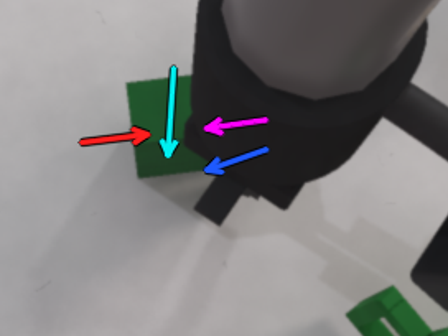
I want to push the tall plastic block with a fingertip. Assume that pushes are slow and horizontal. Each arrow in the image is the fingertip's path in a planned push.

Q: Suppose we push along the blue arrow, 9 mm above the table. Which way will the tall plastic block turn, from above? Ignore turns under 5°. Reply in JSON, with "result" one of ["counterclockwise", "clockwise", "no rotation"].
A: {"result": "clockwise"}
